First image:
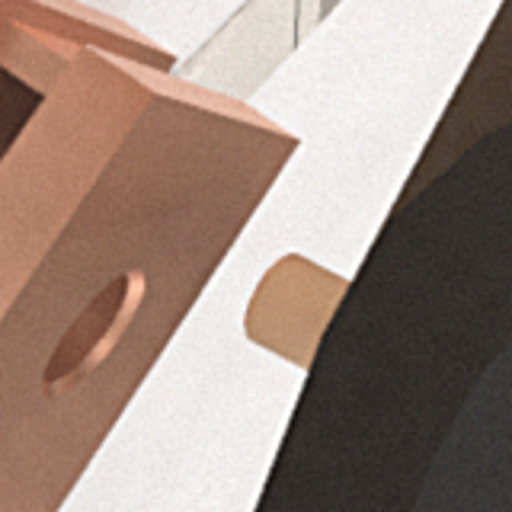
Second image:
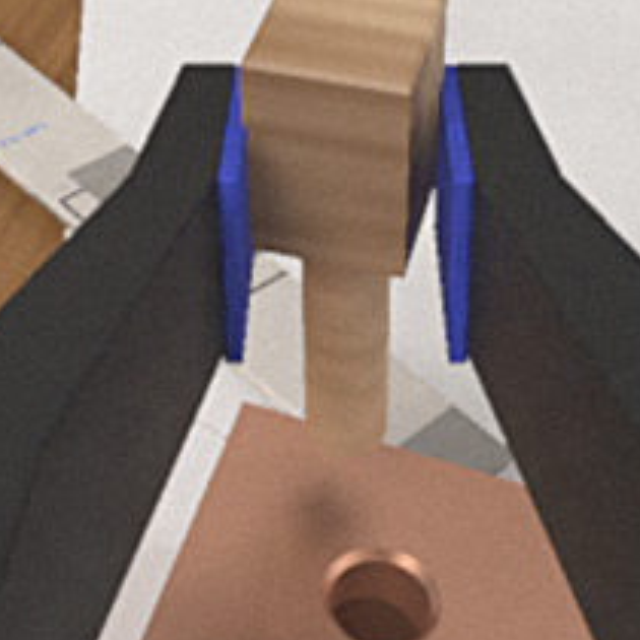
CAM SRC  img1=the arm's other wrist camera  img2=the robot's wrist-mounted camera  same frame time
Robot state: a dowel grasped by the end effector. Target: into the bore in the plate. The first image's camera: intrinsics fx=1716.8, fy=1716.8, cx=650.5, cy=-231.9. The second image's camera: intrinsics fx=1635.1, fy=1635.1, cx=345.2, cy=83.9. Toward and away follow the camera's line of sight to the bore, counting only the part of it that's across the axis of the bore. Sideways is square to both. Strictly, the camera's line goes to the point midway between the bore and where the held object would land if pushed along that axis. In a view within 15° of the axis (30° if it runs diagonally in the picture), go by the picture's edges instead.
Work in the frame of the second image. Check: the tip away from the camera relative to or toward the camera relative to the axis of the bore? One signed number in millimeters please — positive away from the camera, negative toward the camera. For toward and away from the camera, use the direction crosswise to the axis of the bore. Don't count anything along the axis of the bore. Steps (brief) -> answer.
The second image: tip at (346, 427), bore at (381, 598)
The first image: tip at (268, 293), bore at (94, 333)
Let g be the gap along the axis, d the offset away from the second image's camera, and s the offset to the right in the second image
s ≈ -7.1 mm
In the second image it looks 14.7 mm out along the axis: 0.6 g + 0.8 d + 0.03 s = 14.7
In the first image it looks 9.9 mm out along the axis: 0.95 g + 0.3 d + 0.09 s = 9.9
Solving: g = 6.8 mm, d = 13.5 mm
Final answer: 13.5

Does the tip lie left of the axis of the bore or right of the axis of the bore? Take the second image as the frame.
left

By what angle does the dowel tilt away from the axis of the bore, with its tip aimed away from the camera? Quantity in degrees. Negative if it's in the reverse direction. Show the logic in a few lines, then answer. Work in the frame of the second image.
Tip at (346, 427)
50 mm back along its center line: (346, 27)
If it were straight, that would be at (432, 17)
The difference has a component of 23.3 px toward the camera
At about 6.95 px/mm, that's 23.3 / 6.95 = 3.4 mm
Its back end leans asin(3.4 / 50) = 4° that way, so its tip points away from the camera
Final answer: 4

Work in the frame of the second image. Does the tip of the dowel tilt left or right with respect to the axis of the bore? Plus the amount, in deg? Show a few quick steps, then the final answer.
Tip at (346, 427)
50 mm back along its center line: (346, 27)
If it were straight, that would be at (432, 17)
The difference has a component of 80.5 px left
At about 12.35 px/mm, that's 80.5 / 12.35 = 6.5 mm
Its back end leans asin(6.5 / 50) = 7° that way, so its tip points right
Final answer: right, 7 deg

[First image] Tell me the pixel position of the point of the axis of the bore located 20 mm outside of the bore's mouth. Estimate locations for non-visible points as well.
(293, 478)

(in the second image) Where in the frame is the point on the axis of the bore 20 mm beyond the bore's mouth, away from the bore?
(416, 459)

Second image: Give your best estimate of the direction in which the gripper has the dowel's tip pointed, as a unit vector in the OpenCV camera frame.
[0.00, 0.78, 0.63]

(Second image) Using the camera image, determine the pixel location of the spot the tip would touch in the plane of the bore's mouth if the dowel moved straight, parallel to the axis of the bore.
(336, 471)

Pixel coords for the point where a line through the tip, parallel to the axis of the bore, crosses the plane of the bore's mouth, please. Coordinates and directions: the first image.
(207, 251)
